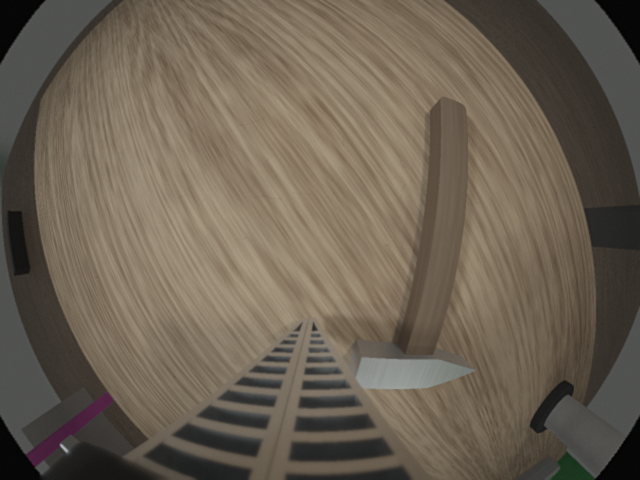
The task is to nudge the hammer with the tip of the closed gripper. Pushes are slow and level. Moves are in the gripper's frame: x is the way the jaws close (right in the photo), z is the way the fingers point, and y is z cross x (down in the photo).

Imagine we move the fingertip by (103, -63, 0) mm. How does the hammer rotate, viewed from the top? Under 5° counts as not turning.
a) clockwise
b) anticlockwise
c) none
a

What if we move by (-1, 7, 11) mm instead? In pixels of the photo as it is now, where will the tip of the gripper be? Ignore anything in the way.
(309, 330)

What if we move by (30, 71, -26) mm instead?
(361, 435)
